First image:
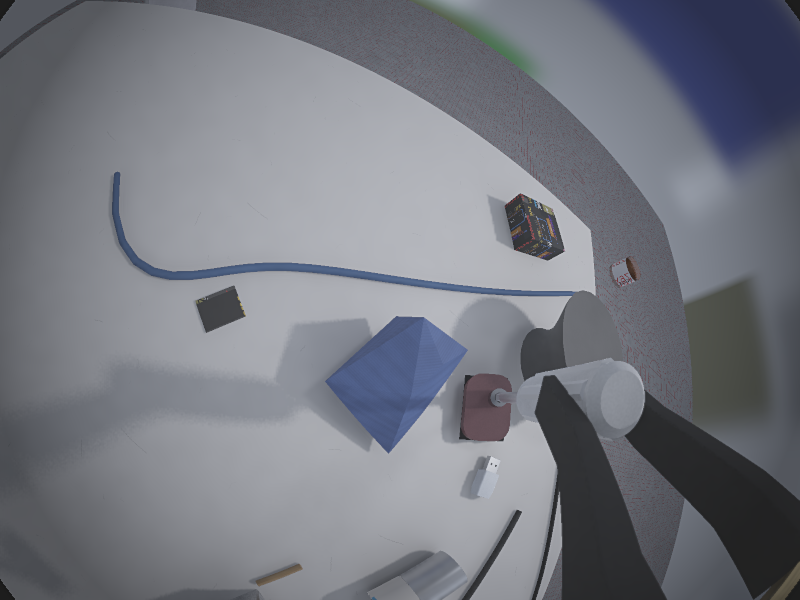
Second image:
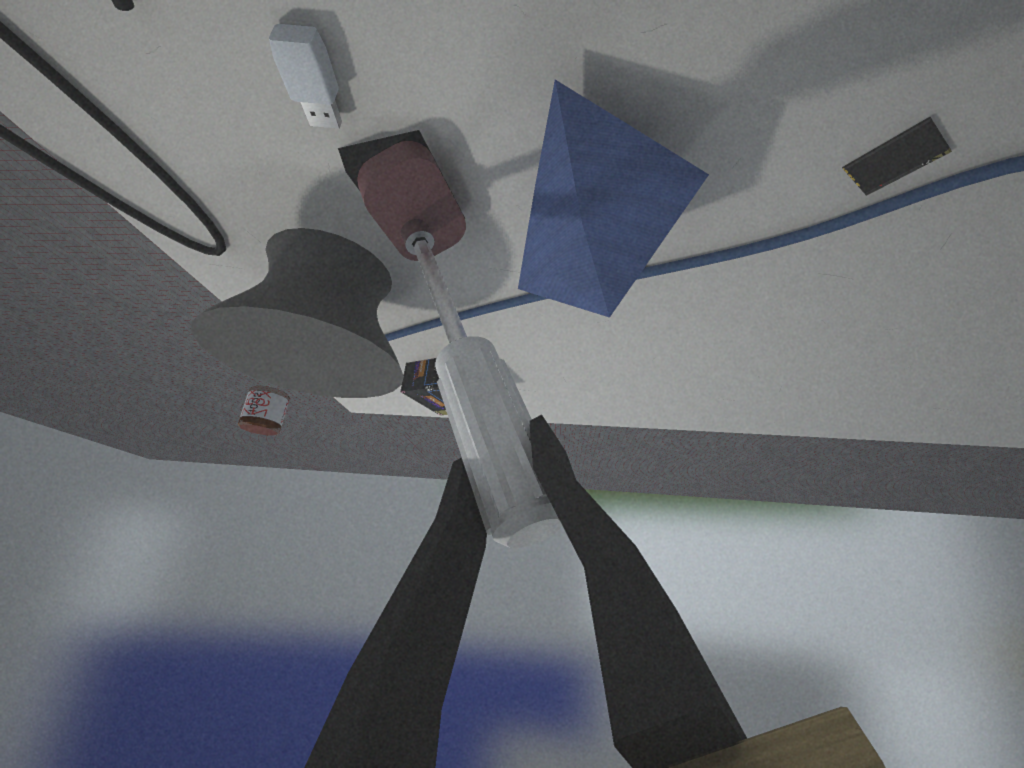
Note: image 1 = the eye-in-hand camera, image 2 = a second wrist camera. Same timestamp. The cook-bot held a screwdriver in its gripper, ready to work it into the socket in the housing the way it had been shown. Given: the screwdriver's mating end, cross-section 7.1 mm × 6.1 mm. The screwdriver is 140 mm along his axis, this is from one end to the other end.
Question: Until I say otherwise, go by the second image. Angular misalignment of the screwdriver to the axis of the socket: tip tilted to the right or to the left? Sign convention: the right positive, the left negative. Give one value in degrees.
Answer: 0
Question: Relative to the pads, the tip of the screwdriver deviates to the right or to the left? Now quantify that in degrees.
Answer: left, 3°
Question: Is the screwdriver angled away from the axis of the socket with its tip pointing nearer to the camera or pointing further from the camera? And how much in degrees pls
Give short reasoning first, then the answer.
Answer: Tip at (421, 246)
50 mm back along its center line: (450, 318)
If it were straight, that would be at (454, 328)
The difference has a component of 9.6 px nearer to the camera
At about 1.64 px/mm, that's 9.6 / 1.64 = 5.9 mm
Its rear end leans asin(5.9 / 50) = 7° that way, so its tip points further from the camera
So: further, 7°
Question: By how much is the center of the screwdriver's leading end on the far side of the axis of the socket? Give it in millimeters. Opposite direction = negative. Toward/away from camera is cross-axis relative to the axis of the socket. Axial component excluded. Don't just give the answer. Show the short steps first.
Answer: The second image: tip at (421, 246), socket at (420, 243)
The first image: tip at (500, 396), socket at (499, 397)
Let g be the gap along the axis, d the offset away from the second image's camera, and s the offset to the right in the second image
s ≈ 0.0 mm
In the second image it looks 1.3 mm out along the axis: 0.66 g + 0.75 d = 1.3
In the first image it looks -0.2 mm across the axis (down is positive): -0.85 d - 0.53 s = -0.2
Solving: g = 1.7 mm, d = 0.2 mm
So: 0.2
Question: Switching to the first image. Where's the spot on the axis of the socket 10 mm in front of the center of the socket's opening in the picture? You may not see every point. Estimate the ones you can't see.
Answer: (503, 396)
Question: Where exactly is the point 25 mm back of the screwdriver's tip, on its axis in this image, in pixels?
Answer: (510, 397)
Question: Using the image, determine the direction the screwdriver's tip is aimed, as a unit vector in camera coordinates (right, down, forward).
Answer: [0.07, 0.29, 0.95]
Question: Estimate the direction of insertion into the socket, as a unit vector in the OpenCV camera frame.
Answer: [0.04, 0.40, 0.92]
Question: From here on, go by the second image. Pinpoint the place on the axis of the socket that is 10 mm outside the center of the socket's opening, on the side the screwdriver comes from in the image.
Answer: (426, 258)
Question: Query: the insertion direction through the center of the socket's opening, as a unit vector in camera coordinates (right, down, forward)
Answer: [-0.36, -0.80, 0.48]
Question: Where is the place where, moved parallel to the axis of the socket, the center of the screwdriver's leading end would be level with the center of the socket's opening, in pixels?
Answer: (420, 243)
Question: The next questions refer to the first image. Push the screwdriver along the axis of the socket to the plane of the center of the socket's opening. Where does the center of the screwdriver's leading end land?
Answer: (499, 397)
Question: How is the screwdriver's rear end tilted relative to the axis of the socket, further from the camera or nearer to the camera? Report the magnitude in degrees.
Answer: nearer, 3°
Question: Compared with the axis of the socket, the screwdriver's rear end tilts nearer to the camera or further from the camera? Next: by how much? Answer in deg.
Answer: nearer, 3°
